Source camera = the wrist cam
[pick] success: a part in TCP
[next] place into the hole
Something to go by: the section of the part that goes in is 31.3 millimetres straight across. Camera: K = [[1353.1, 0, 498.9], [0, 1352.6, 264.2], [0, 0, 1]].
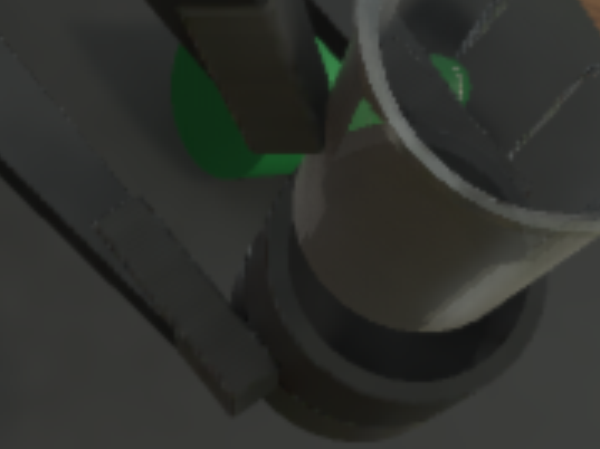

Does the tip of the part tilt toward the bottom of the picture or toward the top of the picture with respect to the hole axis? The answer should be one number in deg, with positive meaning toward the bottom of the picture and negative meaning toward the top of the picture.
+3
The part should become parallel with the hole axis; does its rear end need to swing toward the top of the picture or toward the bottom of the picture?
down
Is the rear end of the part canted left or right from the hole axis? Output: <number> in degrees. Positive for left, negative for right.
-1
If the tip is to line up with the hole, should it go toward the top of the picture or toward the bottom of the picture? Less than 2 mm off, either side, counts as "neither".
neither
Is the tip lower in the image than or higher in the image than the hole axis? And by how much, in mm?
1 mm higher
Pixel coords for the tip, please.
(414, 214)
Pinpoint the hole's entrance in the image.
(412, 259)
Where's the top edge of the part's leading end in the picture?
(414, 104)
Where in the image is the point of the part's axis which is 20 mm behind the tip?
(463, 153)
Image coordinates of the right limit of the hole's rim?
(529, 270)
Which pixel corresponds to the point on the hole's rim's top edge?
(414, 142)
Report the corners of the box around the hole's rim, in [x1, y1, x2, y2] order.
[287, 141, 529, 381]
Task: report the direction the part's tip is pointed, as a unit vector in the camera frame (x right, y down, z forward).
[-0.34, 0.32, 0.89]
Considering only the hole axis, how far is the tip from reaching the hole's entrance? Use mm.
17 mm
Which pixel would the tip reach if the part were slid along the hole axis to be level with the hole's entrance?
(382, 251)
